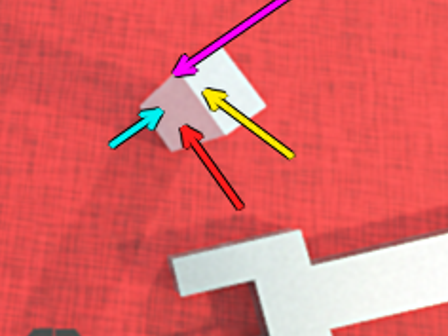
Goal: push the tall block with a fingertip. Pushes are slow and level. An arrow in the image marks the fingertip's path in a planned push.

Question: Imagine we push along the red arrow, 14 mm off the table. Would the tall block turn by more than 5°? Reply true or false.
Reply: false
